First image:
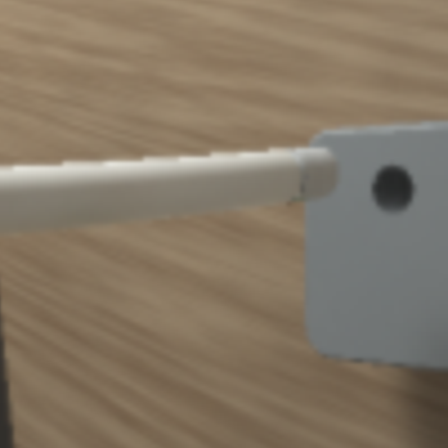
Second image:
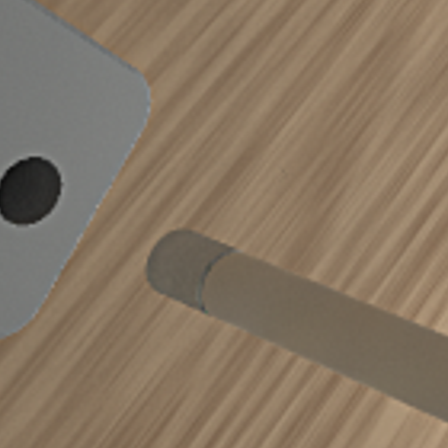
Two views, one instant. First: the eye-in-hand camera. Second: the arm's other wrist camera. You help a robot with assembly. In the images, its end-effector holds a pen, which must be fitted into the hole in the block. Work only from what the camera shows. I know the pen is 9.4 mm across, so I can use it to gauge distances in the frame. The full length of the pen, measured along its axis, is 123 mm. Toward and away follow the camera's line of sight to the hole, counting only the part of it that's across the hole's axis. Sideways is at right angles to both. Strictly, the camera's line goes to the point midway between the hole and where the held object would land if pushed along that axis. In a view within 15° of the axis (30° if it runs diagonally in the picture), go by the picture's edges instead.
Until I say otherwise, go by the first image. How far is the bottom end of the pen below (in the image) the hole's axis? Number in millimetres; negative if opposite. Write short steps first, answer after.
Leading end at x=321, y=172, hole at x=392, y=189
Gap along the axis ≈ 26.0 mm
Pushed straight in, it lands at x=399, y=162
Its miss has a component of 26.0 px up in the image
Scale that way ≈ 5.01 px/mm
Offset = 26.0 / 5.01 = 5.2 mm
=> -5.2
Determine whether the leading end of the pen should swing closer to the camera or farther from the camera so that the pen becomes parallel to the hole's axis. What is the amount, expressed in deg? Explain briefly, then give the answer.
If it were straight, the pen would be seen about 38° from end-on
It's seen about 35° from end-on
Its rear end leans 38 - 35 = 3° closer to the camera, so its leading end points farther from the camera
=> closer, 3 degrees
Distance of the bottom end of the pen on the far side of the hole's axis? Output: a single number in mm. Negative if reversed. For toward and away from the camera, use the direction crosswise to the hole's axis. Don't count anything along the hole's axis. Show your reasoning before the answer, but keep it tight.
The first image: leading end at x=321, y=172, hole at x=392, y=189
The second image: leading end at x=170, y=259, hole at x=29, y=191
Let g be the gap along the axis, d the offset away from the first image's camera, and s the offset downward in the first image
s ≈ -5.2 mm
In the first image it looks 12.6 mm out along the axis: 0.56 g + 0.83 d + 0.02 s = 12.6
In the second image it looks 2.4 mm across the axis (down is positive): -1.0 d - 0.02 s = 2.4
Solving: g = 26.1 mm, d = -2.3 mm
=> -2.3
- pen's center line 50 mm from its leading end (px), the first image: x=129, y=192
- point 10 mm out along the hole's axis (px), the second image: x=74, y=206
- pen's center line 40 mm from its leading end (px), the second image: x=382, y=350
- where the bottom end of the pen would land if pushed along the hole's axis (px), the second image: x=51, y=216
